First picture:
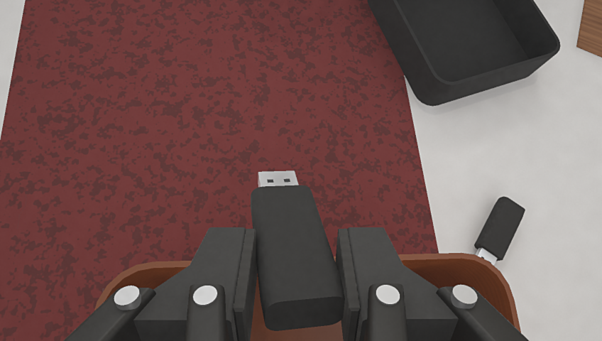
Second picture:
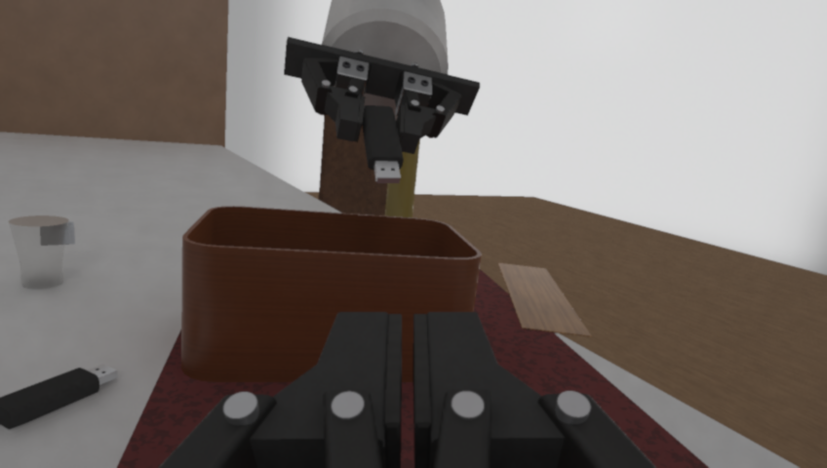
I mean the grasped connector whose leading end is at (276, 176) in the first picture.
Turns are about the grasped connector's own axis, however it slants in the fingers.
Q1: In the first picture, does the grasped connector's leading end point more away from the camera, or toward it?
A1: away

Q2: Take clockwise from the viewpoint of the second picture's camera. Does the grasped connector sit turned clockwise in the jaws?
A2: no

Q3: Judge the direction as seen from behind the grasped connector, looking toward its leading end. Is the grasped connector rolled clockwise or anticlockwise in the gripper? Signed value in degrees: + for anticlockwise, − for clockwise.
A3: -4
